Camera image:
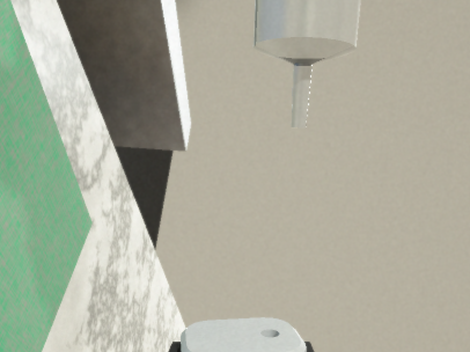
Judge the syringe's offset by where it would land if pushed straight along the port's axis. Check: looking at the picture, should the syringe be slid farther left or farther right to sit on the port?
Farther left
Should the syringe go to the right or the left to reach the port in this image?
The left
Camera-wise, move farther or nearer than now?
Nearer
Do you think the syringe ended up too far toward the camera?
No
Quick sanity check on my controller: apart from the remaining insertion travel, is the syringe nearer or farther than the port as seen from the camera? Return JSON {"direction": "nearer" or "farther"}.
{"direction": "farther"}
